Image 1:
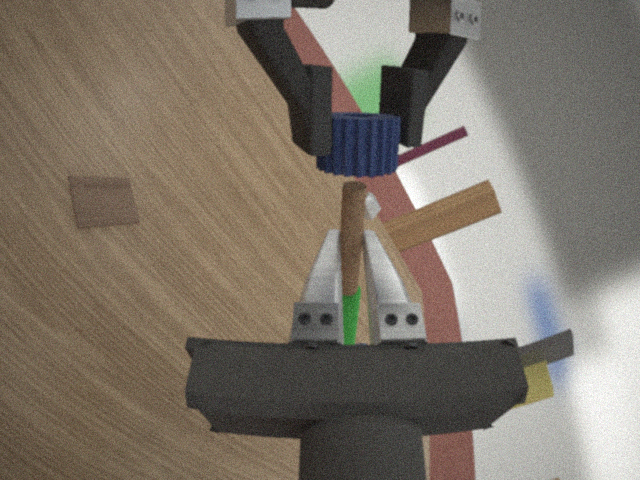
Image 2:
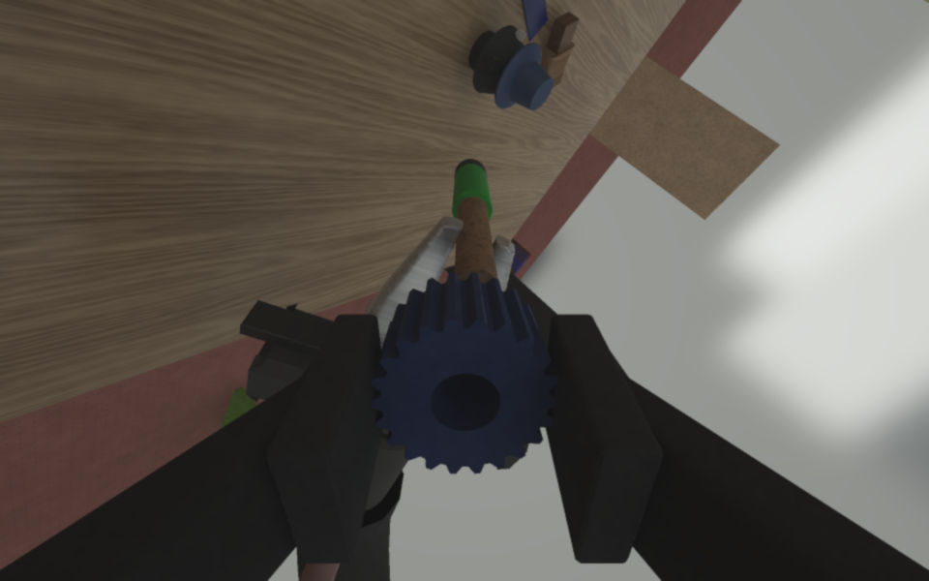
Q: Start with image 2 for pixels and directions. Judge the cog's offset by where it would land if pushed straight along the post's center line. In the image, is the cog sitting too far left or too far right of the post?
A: Left
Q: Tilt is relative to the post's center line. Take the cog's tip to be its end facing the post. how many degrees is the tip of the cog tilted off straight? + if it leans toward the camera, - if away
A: -6°
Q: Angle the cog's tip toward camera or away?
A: toward
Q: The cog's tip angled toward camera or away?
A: away
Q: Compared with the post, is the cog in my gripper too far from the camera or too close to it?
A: It's too far from the camera.
